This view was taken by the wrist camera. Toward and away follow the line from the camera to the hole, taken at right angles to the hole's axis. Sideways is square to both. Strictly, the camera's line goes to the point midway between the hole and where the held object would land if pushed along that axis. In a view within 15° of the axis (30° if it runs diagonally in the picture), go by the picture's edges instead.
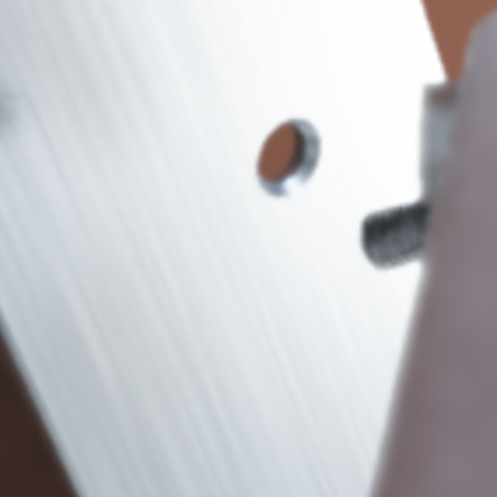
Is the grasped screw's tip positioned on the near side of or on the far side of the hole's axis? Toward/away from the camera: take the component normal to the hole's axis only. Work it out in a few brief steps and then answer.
Tip at [377, 241], hole at [289, 157]
Gap along the axis ≈ 13.3 mm
Pushed straight in, it lands at [245, 178]
Its miss has a component of 30.7 px to the near side
Scale that way ≈ 10.76 px/mm
Offset = 30.7 / 10.76 = 2.9 mm
Answer: Near side
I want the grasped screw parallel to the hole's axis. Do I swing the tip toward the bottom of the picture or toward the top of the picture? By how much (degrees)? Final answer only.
31° up
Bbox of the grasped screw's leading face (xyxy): [356, 210, 397, 272]
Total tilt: 31°
